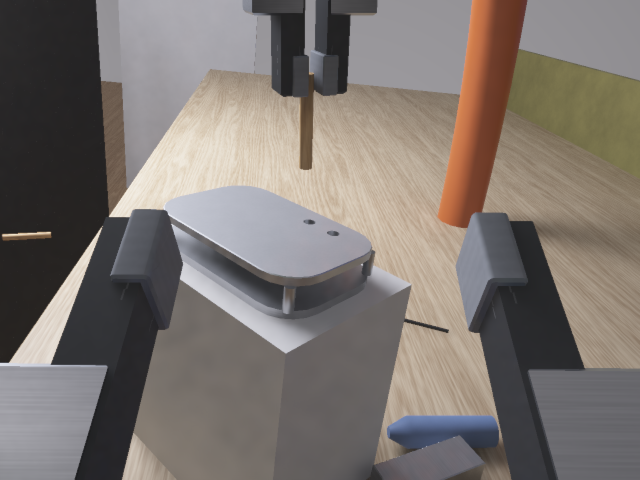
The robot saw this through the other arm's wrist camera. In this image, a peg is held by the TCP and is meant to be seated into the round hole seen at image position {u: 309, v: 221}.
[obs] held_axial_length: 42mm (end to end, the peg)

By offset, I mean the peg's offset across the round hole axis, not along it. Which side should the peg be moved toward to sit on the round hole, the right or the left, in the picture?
right

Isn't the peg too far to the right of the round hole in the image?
No

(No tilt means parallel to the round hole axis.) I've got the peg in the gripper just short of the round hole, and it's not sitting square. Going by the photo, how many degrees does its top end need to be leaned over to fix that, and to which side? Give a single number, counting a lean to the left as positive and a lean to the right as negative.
-5°

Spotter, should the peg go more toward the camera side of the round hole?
No
